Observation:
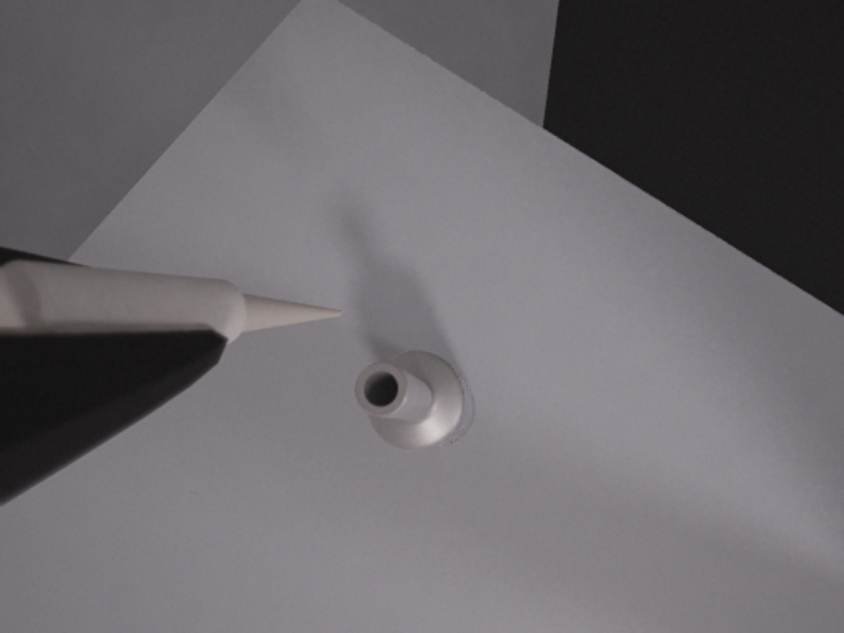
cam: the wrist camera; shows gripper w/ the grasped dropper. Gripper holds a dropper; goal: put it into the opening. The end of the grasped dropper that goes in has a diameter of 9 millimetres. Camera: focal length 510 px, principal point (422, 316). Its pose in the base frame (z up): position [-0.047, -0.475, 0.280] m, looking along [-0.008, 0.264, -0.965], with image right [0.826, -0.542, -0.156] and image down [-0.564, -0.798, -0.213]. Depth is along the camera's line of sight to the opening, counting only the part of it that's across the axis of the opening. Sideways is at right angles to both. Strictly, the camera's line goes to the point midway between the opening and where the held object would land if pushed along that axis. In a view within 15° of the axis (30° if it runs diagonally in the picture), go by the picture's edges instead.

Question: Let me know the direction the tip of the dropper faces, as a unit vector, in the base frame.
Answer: [0.26, 0.08, -0.96]
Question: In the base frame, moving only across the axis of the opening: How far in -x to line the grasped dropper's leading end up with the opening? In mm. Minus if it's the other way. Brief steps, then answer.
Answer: Move down in the image ≈ 13.4 mm, along [-0.88, -0.47, 0.00]
Move away from the camera ≈ -20.4 mm, along [-0.47, 0.88, 0.00]
x: 13.4 × -0.88 + -20.4 × -0.47 = -2.2 mm
Answer: 2.2
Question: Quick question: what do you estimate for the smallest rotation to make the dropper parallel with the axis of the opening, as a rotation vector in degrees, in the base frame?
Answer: [-5, 15, 0]
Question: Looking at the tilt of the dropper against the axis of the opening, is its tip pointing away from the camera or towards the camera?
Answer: towards
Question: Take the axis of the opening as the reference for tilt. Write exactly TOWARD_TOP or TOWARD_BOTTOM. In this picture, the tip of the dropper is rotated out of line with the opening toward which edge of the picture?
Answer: TOWARD_TOP
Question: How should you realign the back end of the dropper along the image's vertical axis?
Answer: Tilt it up
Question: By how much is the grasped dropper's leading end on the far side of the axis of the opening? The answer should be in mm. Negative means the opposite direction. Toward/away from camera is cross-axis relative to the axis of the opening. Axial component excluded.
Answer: 20.4
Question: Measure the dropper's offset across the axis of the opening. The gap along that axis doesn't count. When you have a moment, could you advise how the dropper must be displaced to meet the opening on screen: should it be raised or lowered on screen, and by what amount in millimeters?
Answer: Lowered, 13.4 mm
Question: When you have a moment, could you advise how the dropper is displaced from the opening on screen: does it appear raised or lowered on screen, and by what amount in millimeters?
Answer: Raised, 13.4 mm
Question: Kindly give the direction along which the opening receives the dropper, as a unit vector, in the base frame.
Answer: [0.00, 0.00, -1.00]
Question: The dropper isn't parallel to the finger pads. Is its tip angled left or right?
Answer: right
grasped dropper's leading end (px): (338, 313)
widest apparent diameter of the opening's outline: 36 px
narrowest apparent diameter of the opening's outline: 34 px
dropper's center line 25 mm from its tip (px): (290, 312)
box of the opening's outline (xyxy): [363, 371, 398, 406]
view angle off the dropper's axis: 28°
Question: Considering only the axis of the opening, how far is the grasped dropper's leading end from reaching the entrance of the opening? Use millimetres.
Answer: Unclear when looking along the axis: roughly 0 to 10 mm. A side view would help.
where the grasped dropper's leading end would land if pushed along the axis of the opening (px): (345, 317)
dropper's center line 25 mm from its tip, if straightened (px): (306, 290)
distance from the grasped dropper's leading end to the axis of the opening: 24.4 mm
